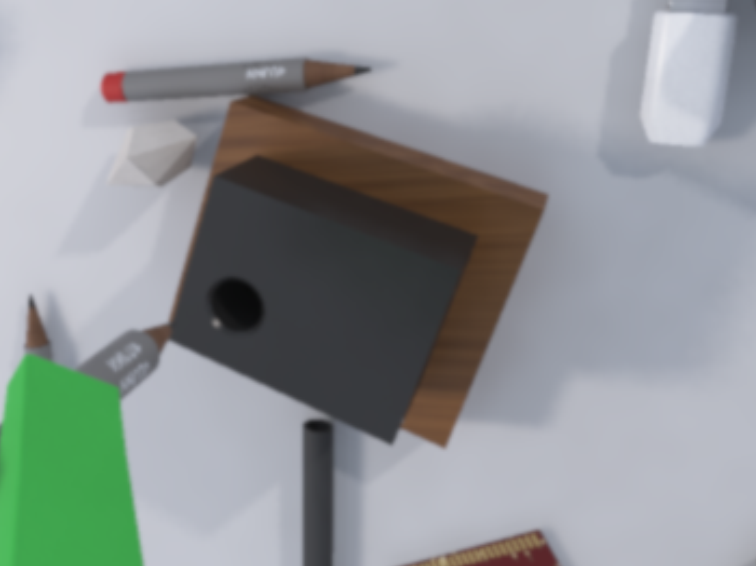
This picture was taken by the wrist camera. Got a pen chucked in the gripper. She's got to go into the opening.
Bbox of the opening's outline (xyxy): [209, 280, 261, 333]
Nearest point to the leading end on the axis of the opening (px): (171, 362)
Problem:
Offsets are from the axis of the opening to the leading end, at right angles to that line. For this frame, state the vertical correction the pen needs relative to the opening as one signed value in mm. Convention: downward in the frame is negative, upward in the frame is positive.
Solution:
-9.3 mm
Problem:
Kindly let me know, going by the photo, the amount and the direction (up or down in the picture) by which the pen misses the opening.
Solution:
Up, 9.3 mm
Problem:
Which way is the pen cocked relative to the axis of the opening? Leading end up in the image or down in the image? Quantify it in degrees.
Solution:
0°
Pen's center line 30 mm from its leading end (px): (111, 373)
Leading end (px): (174, 323)
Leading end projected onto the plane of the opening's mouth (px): (238, 273)
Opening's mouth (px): (235, 307)
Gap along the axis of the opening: 40.6 mm
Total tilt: 0°
